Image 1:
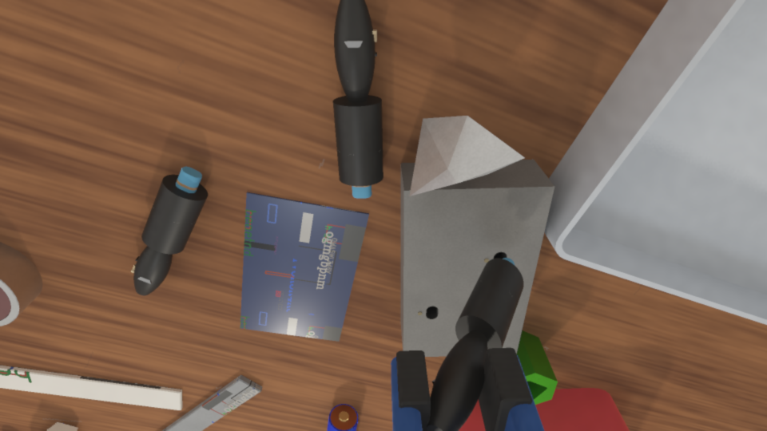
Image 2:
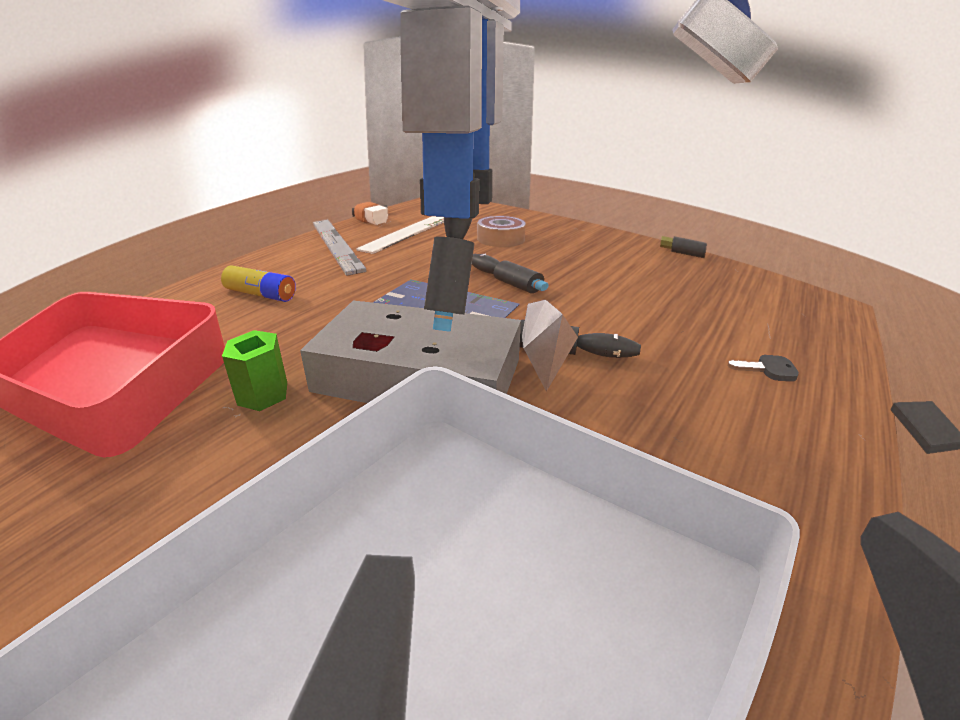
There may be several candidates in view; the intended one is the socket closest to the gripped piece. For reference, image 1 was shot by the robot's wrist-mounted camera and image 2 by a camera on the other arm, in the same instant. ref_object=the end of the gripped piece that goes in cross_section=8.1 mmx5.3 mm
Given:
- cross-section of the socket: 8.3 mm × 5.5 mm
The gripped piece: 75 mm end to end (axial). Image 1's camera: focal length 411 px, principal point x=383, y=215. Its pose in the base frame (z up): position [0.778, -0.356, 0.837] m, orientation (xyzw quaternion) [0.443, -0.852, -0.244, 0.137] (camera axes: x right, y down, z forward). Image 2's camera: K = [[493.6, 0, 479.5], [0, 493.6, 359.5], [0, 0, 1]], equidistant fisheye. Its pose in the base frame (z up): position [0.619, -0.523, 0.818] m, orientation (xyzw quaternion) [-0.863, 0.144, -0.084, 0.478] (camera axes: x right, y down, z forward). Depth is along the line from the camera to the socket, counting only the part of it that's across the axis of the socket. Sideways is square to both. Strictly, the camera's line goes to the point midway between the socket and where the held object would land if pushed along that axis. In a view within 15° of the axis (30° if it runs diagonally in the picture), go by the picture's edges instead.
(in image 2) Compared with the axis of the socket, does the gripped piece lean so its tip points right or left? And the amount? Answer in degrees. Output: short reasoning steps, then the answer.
Tip at x=441, y=330
30 mm back along its center line: x=451, y=262
If it were straight, that would be at x=439, y=266
The difference has a component of 12.6 px right
At about 2.36 px/mm, that's 12.6 / 2.36 = 5.3 mm
Its tail end leans asin(5.3 / 30) = 10° that way, so its tip points left
Answer: 10 degrees left
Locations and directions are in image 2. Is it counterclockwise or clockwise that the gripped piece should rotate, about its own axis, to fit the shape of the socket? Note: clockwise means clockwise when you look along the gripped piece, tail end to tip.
Clockwise
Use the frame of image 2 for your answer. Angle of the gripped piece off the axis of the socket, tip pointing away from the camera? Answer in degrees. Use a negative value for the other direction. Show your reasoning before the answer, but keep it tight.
If it were straight, the gripped piece would be seen about 62° from end-on
It's seen about 89° from end-on
Its tail end leans 89 - 62 = 27° away from the camera, so its tip points toward the camera
Answer: -27
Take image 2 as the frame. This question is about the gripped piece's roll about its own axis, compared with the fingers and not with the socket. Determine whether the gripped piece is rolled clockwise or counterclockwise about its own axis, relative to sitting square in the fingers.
Counterclockwise
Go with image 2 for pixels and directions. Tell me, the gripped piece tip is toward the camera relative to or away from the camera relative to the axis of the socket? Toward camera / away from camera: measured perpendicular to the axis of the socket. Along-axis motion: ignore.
Toward
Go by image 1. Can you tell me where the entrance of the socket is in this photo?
x=499, y=259
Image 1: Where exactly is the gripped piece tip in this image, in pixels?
x=508, y=266
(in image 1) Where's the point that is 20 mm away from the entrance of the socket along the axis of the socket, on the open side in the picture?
x=513, y=293
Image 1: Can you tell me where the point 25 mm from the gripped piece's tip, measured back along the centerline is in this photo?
x=491, y=307
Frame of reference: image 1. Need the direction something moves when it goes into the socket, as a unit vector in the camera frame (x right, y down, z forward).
[-0.02, -0.54, 0.84]
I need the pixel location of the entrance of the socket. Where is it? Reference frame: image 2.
x=430, y=350
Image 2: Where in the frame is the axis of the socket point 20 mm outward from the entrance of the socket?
x=428, y=310
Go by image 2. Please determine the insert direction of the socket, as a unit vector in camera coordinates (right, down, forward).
[-0.01, 0.85, 0.53]
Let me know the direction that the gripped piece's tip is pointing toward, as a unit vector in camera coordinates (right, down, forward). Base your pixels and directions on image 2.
[-0.14, 0.99, 0.07]
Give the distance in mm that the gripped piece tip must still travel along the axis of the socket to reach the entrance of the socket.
10.8 mm
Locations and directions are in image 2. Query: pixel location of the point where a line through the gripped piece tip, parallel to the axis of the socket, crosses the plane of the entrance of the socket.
x=442, y=351
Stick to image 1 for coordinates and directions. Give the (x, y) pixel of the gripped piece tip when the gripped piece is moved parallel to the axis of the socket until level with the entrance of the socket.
x=501, y=249
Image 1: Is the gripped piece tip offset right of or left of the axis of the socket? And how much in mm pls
2.3 mm right
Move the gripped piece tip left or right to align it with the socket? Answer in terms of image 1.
Left
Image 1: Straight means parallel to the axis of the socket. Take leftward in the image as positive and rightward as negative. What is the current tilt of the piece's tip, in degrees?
-26°
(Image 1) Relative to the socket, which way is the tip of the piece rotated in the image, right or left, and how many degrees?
Right, 26 degrees
